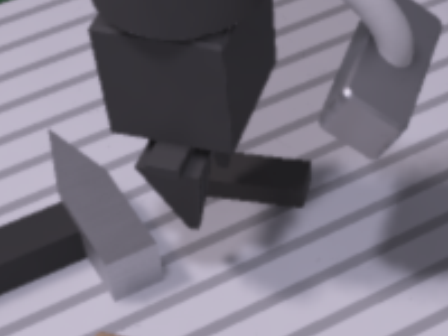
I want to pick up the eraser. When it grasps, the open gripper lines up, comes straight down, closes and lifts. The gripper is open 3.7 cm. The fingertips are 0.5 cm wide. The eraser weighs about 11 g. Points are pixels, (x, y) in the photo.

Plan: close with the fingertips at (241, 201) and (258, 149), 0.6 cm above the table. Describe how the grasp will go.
It's held firmly, and lifts cleanly.
